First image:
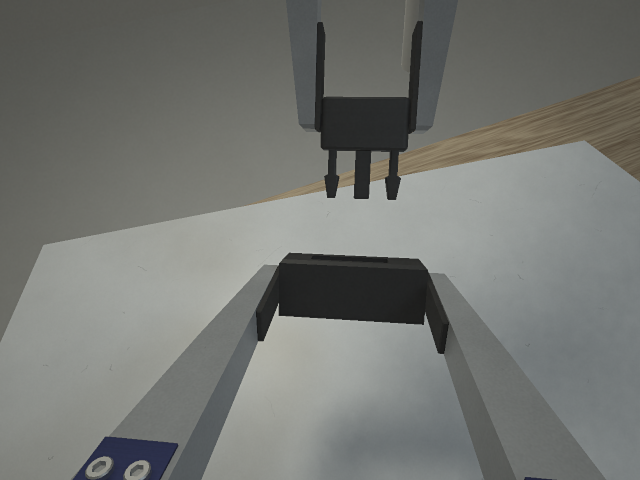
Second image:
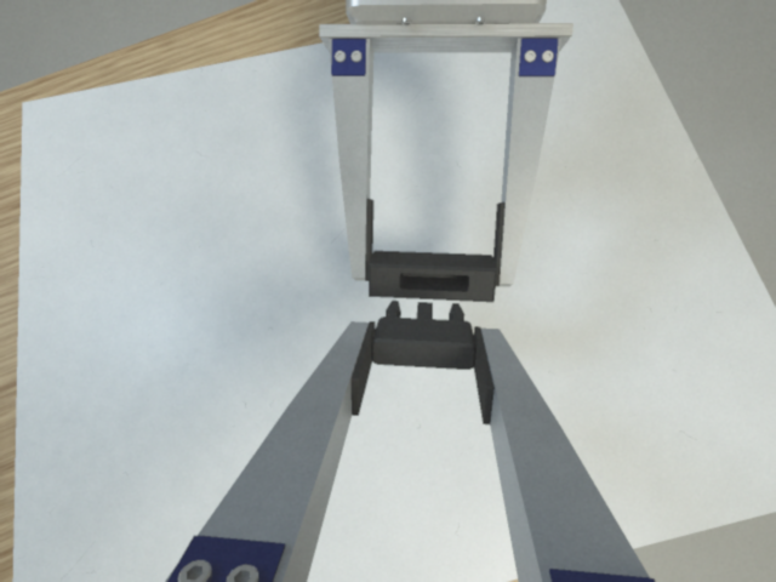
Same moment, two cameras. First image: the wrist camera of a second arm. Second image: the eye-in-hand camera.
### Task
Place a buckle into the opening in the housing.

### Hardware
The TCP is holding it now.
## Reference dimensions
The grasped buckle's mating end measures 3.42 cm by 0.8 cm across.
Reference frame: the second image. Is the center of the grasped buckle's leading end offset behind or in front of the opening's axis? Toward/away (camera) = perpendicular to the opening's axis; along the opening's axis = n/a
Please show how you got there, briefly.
The second image: leading end at [424, 309], opening at [434, 282]
The first image: leading end at [361, 198], opening at [349, 259]
Let g be the gap along the axis, d the offset away from the second image's camera, and s the offset to the right in the second image
s ≈ -4.2 mm
In the second image it looks 12.4 mm out along the axis: 0.33 g + 0.94 d + 0.03 s = 12.4
In the first image it looks 27.9 mm out along the axis: 0.98 g + 0.2 d = 27.9
Solving: g = 27.7 mm, d = 3.6 mm
So: Behind

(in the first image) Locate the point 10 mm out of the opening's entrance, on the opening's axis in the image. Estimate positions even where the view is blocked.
[350, 237]

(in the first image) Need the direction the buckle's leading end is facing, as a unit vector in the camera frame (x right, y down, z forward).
[-0.03, 0.99, 0.16]

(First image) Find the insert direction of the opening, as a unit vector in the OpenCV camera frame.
[-0.03, 0.99, 0.16]

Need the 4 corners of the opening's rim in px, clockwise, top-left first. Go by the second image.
[399, 272], [469, 275], [468, 292], [399, 289]

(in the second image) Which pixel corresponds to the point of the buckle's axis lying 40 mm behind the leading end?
[423, 351]

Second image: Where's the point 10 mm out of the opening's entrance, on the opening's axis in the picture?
[434, 289]

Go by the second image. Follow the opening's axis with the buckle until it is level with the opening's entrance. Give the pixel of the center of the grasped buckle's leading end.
[425, 288]

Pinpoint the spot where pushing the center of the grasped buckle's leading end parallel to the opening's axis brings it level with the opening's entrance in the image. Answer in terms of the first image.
[358, 257]

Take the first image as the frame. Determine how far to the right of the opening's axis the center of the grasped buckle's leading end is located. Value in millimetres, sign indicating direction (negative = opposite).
4.1

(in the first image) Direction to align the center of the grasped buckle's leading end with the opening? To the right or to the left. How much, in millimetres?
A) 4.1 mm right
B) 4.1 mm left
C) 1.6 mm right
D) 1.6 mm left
B
